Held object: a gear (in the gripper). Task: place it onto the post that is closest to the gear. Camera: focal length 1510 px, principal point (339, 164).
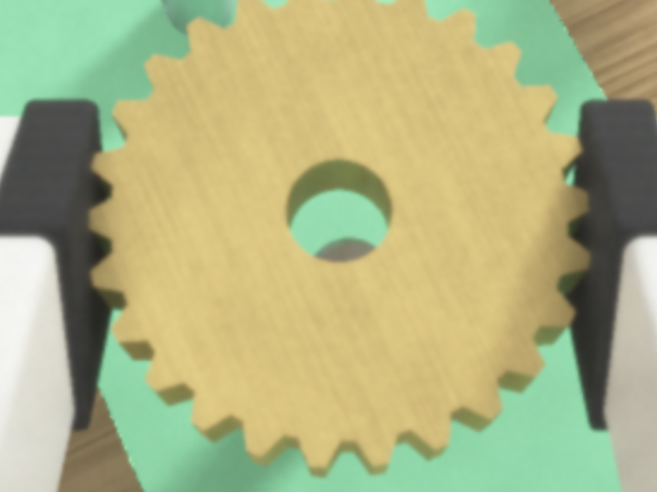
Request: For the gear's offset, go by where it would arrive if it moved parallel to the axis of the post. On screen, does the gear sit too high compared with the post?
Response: Yes
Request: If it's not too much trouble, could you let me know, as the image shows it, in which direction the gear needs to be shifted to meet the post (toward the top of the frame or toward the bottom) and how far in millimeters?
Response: Toward the bottom of the frame, 1.4 mm
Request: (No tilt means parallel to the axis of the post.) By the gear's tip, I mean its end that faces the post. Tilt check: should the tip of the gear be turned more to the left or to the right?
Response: right
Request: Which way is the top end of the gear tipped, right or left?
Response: It's tipped right.
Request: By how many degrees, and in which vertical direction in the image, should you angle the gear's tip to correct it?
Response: 2° down
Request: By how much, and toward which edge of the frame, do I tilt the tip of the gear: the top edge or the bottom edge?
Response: 2° toward the bottom edge
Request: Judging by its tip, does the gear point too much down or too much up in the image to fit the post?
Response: up
